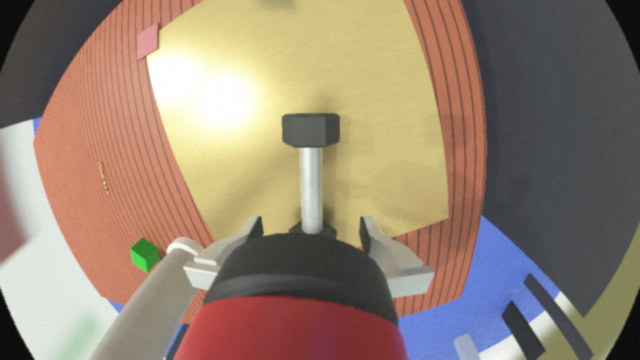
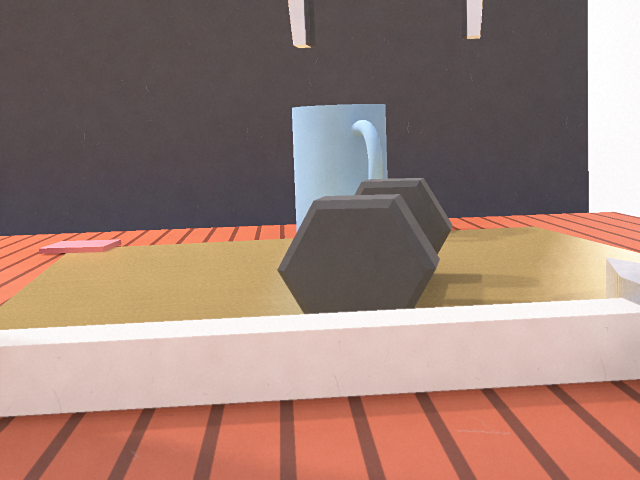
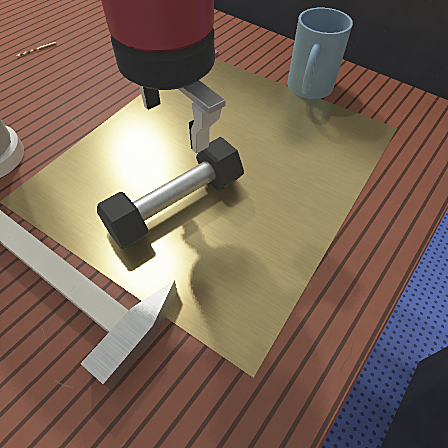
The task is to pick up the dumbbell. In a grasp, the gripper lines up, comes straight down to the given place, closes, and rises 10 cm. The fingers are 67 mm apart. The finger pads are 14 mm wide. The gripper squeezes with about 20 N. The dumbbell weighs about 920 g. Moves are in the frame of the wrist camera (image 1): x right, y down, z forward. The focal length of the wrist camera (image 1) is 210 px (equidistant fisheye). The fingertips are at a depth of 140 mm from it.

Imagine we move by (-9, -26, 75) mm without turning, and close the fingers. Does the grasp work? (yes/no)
no

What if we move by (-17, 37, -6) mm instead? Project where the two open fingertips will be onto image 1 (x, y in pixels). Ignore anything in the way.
(241, 274) and (334, 278)

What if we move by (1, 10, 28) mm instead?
(273, 228) and (354, 229)

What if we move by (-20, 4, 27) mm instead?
(249, 222) and (328, 223)

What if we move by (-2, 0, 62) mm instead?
(277, 211) and (345, 211)

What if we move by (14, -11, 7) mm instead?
(284, 208) and (376, 207)

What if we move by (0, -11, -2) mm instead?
(261, 209) and (360, 209)

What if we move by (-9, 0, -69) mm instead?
(201, 256) and (370, 264)

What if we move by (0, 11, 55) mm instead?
(278, 223) and (348, 224)
